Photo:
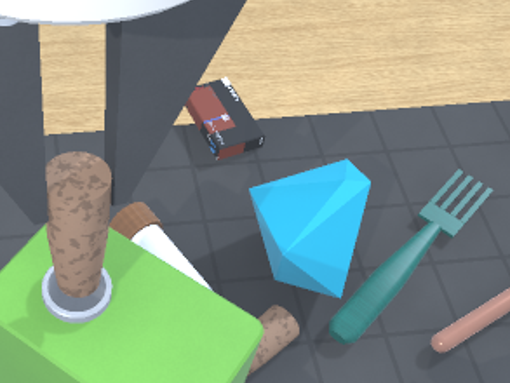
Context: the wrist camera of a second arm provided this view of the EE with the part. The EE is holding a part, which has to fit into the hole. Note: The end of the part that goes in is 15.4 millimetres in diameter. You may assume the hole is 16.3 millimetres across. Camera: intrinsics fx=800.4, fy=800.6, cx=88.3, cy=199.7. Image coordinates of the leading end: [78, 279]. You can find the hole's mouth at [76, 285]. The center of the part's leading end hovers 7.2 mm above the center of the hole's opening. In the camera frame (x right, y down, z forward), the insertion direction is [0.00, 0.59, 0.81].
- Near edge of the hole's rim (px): [77, 312]
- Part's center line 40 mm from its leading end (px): [76, 177]
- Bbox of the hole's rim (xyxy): [47, 260, 106, 312]
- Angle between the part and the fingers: 0 degrees
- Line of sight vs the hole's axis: 30 degrees
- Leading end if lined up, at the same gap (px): [76, 272]
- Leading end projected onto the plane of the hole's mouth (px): [78, 292]

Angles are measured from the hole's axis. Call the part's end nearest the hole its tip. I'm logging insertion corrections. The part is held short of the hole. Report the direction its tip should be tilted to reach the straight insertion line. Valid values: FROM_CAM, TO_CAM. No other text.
FROM_CAM

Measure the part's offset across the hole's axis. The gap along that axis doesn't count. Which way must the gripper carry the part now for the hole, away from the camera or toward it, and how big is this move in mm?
Away from the camera, 2.2 mm.

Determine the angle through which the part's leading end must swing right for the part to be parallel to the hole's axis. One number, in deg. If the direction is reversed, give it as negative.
0
